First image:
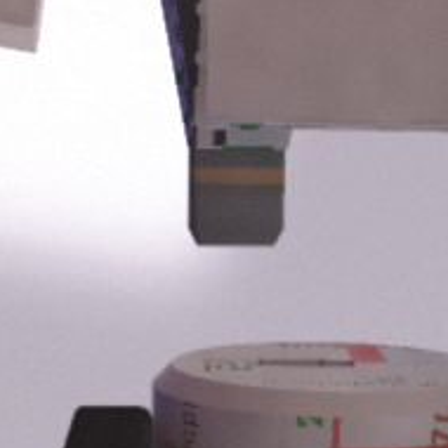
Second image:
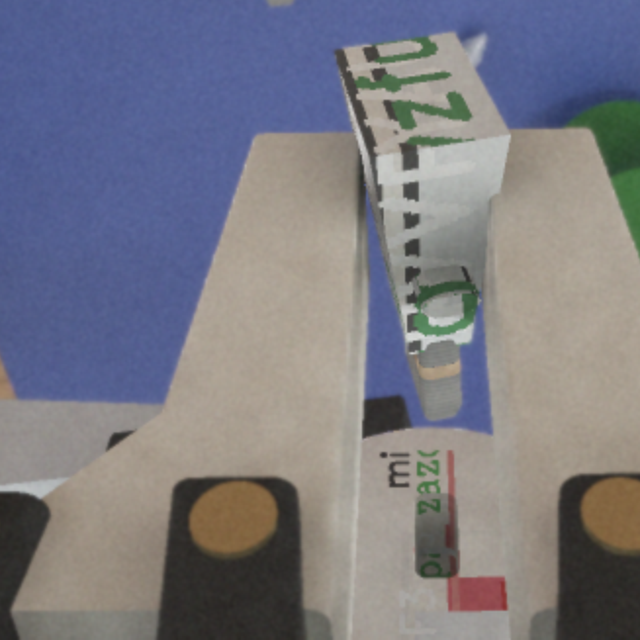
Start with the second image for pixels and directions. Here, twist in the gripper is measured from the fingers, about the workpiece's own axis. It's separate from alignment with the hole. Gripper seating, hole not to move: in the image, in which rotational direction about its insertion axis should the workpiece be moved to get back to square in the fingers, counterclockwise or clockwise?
Clockwise
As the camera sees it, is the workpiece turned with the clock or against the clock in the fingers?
against
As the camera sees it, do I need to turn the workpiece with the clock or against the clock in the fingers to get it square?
with
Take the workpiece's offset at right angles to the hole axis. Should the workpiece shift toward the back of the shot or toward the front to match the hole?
Toward the front
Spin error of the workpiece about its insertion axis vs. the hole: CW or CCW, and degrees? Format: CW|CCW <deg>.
CCW 12
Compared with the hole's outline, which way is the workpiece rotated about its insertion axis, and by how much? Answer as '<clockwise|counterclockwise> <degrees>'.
counterclockwise 12
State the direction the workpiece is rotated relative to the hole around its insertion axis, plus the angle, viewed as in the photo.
counterclockwise, 12°
